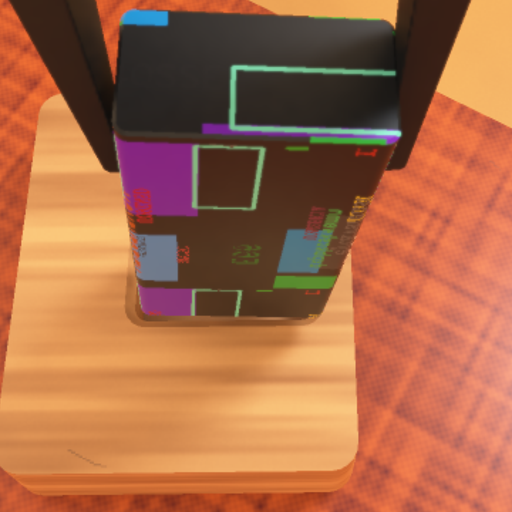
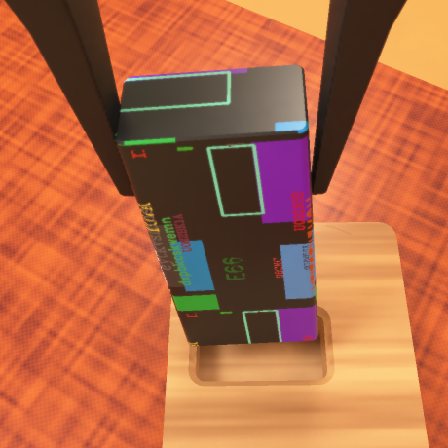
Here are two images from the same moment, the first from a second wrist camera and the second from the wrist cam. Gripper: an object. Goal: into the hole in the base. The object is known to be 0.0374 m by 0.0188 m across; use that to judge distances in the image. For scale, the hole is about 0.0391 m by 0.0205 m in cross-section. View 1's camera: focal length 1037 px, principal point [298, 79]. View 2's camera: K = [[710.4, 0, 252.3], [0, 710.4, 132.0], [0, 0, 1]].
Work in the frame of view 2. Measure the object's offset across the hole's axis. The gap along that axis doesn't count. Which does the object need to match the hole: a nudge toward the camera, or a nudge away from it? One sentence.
It needs a nudge toward the camera.
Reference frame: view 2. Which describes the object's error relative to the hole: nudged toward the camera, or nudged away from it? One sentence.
It's nudged away from the camera.
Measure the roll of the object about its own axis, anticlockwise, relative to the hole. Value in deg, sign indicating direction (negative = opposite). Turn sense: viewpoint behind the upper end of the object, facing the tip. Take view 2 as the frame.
0
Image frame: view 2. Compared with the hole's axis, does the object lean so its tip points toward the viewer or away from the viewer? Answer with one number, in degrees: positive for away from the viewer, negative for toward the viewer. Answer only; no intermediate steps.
-4
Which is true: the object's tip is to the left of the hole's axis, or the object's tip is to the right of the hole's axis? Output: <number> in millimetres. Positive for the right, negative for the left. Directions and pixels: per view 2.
-2.7
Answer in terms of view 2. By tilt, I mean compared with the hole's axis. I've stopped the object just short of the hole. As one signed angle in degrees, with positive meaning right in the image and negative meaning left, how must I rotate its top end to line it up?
5°
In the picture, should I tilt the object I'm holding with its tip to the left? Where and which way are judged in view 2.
Yes
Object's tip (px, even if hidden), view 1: [233, 272]
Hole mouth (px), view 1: [225, 272]
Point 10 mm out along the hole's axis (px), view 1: [222, 255]
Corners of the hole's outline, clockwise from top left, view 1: [139, 229], [313, 227], [314, 316], [132, 318]
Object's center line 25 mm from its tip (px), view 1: [238, 232]
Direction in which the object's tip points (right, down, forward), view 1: [-0.09, 0.46, 0.88]
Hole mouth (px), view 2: [261, 344]
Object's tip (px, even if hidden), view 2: [252, 313]
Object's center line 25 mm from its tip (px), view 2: [243, 269]
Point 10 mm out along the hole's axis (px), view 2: [261, 331]
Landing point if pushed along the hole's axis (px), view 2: [252, 329]
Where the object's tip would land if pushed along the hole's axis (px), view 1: [236, 292]
